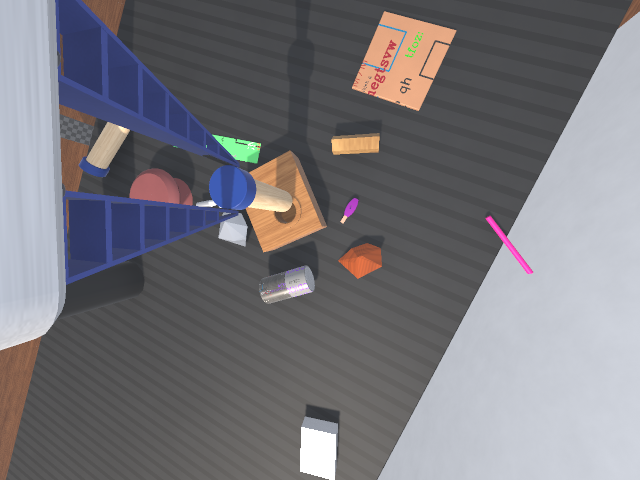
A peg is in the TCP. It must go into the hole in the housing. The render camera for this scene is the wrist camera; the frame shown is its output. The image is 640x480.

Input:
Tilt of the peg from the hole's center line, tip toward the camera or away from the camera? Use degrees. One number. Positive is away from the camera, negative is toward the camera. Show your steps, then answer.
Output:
If it were straight, the peg would be seen about 23° from end-on
It's seen about 24° from end-on
Its tail end leans 24 - 23 = 1° away from the camera, so its tip points toward the camera
So: -1

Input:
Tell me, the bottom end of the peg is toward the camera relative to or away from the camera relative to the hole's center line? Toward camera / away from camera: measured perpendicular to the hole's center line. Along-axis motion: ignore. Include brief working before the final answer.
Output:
Tip at (282,201), hole at (284,211)
Gap along the axis ≈ 5.4 mm
Pushed straight in, it lands at (284,201)
Its miss has a component of 2.7 px away from the camera
Scale that way ≈ 0.82 px/mm
Offset = 2.7 / 0.82 = 3.3 mm
So: away

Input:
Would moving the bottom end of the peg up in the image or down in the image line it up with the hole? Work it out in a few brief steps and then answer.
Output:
Tip at (282,201), hole at (284,211)
Gap along the axis ≈ 5.4 mm
Pushed straight in, it lands at (284,201)
Its miss has a component of 9.1 px up in the image
Scale that way ≈ 0.87 px/mm
Offset = 9.1 / 0.87 = 10.5 mm
So: down

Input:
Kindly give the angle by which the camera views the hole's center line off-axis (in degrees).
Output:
22°
